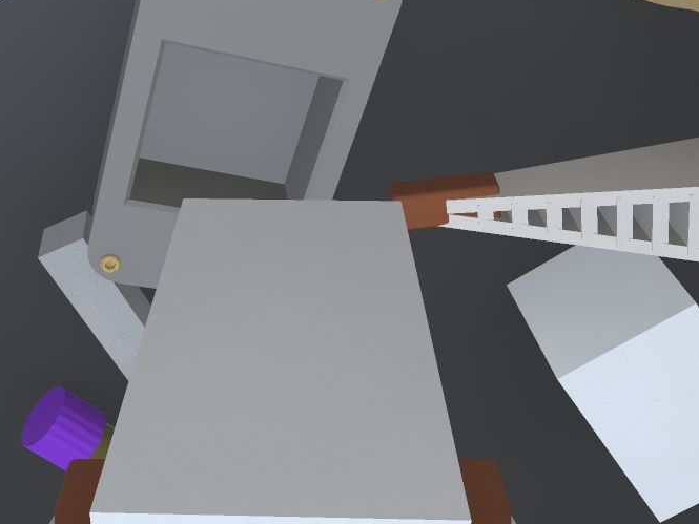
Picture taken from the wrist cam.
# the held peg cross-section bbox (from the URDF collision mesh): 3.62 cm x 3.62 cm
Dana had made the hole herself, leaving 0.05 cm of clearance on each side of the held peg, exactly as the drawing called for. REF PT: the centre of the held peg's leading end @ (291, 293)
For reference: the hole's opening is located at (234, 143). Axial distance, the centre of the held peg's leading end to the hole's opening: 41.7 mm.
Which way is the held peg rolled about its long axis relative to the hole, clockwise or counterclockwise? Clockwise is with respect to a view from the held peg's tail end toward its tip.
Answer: counterclockwise
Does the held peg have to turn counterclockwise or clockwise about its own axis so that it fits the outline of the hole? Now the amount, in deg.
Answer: 15 degrees clockwise
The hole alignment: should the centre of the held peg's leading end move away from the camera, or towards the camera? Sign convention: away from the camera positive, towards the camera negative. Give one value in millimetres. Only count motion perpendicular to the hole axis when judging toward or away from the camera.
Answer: -8.2
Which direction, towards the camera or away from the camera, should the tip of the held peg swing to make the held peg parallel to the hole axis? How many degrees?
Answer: 8 degrees towards
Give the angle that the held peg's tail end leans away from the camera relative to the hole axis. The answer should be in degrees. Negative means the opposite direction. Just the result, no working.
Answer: -8
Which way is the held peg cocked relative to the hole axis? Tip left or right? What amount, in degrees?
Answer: 7 degrees right
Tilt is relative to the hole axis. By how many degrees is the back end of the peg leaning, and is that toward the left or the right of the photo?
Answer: 7°, toward the left.
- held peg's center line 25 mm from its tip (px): (288, 383)
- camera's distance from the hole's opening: 18.6 cm
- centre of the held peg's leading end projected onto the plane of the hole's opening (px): (267, 171)
